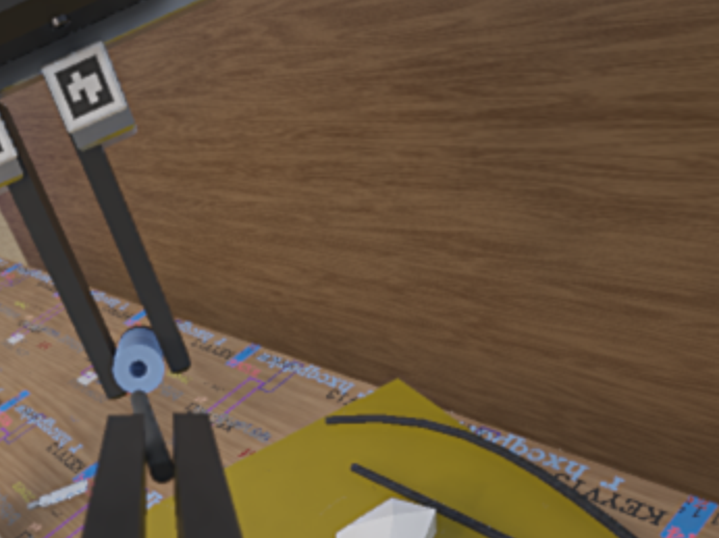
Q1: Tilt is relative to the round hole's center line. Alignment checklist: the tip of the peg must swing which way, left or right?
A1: right

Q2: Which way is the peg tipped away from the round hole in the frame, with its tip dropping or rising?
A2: dropping

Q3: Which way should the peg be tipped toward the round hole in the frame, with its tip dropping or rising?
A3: rising

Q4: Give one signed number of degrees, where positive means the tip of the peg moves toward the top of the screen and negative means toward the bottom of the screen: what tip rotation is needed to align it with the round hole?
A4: 3

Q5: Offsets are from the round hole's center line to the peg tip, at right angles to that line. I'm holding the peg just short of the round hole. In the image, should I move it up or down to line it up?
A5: up
